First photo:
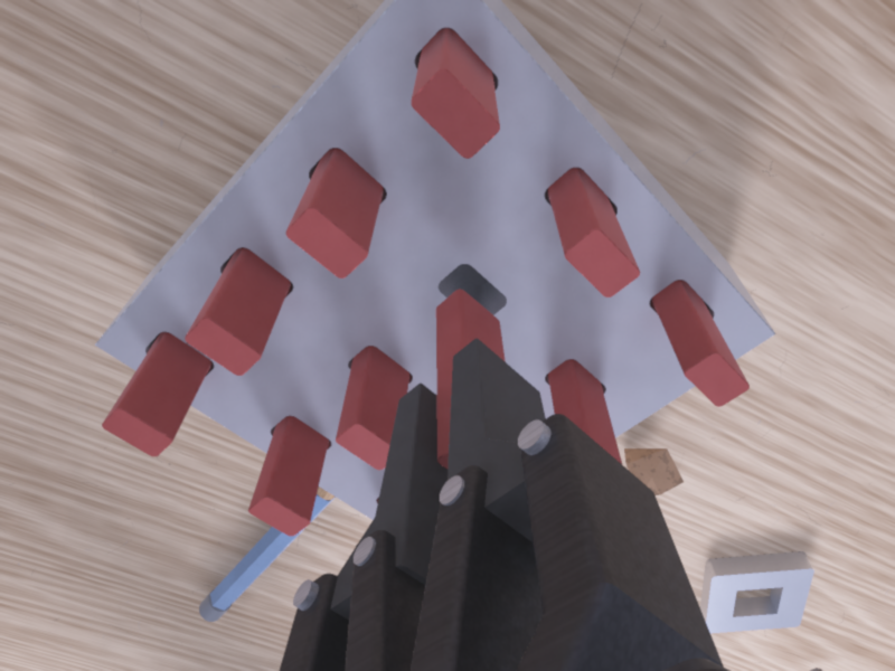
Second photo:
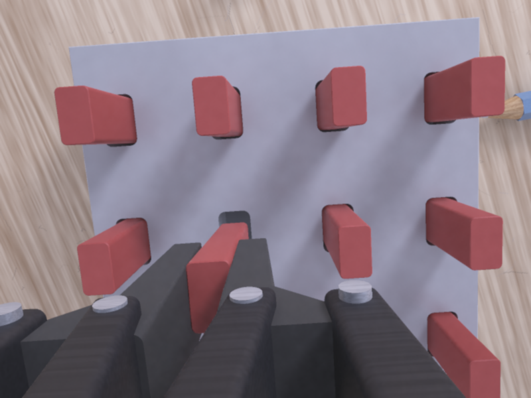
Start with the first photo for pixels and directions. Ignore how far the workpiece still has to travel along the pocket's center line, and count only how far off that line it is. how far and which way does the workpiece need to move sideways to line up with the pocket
1.3 mm right
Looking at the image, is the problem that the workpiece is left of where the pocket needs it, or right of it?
It's left of it.
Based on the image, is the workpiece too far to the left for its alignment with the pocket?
Yes
